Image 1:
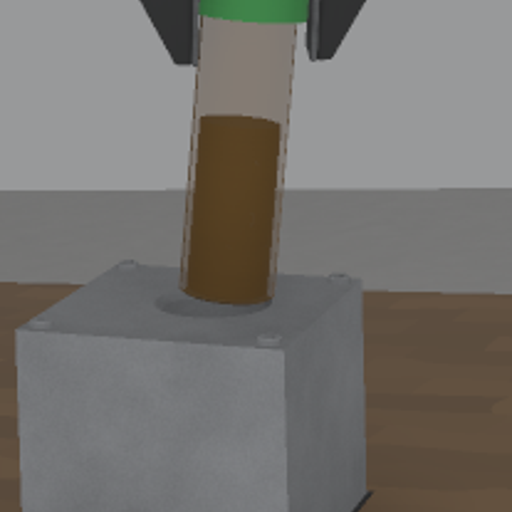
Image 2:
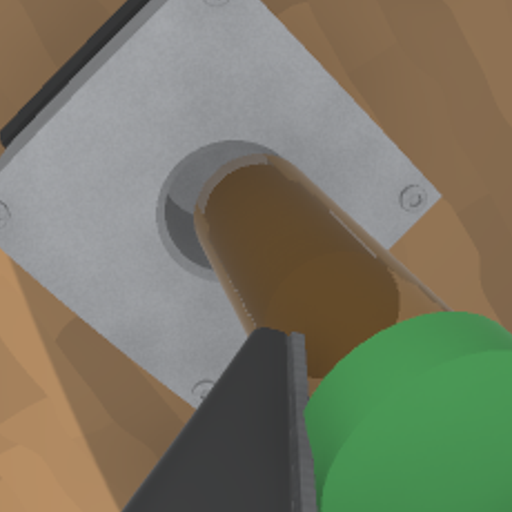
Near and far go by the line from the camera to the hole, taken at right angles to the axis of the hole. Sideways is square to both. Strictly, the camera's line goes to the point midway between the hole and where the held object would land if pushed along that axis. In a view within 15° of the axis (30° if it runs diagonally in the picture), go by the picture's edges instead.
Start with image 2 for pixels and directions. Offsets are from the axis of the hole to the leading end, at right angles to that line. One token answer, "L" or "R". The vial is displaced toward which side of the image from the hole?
R
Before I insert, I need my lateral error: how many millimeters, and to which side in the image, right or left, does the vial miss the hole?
4.7 mm, right
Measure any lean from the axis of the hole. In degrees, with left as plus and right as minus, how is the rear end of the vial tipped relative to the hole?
-5°
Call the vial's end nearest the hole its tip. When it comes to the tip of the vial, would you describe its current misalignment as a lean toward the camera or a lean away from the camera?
Toward
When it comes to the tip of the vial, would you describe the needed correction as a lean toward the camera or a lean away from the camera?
Away
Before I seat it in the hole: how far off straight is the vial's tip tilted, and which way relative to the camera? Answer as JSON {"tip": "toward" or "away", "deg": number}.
{"tip": "toward", "deg": 4}
